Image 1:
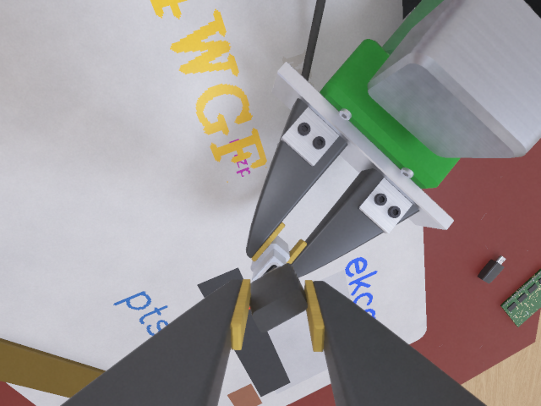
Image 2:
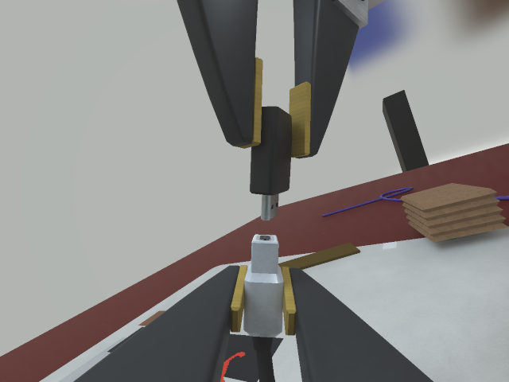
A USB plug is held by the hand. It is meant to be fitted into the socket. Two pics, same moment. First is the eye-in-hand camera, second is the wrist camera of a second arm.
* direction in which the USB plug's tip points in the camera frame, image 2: [-0.04, 0.99, 0.12]
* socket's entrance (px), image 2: (265, 237)
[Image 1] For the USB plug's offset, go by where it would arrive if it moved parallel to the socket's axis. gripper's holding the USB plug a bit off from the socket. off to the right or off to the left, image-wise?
to the right
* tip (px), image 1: (272, 273)
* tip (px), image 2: (269, 217)
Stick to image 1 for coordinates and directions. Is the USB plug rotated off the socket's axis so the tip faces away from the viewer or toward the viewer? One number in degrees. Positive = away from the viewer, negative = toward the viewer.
8
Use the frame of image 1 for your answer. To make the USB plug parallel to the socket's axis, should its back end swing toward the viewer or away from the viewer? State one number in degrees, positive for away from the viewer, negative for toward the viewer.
8
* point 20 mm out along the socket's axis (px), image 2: (267, 167)
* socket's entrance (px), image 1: (269, 273)
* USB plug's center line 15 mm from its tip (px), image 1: (275, 290)
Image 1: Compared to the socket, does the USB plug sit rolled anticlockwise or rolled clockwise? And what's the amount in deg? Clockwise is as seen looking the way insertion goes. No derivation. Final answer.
21° clockwise
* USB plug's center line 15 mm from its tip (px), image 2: (272, 161)
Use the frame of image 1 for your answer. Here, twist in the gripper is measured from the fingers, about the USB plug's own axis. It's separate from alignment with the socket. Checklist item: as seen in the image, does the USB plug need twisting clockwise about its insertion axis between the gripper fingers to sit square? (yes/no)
Yes
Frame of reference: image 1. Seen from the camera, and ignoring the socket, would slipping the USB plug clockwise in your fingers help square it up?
Yes
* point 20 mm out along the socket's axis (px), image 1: (266, 304)
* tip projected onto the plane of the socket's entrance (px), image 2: (269, 239)
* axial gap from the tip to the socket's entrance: 6.0 mm
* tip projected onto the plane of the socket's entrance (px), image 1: (272, 265)
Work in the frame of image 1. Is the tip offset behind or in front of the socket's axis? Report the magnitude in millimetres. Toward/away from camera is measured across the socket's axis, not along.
3.3 mm in front
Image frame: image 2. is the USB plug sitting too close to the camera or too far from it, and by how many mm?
too close to the camera, 3.3 mm
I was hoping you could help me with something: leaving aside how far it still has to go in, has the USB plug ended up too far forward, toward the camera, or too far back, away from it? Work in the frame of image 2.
forward
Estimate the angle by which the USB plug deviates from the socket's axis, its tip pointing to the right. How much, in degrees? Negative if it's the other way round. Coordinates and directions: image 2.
-1
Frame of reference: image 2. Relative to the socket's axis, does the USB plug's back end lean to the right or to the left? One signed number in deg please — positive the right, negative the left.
1
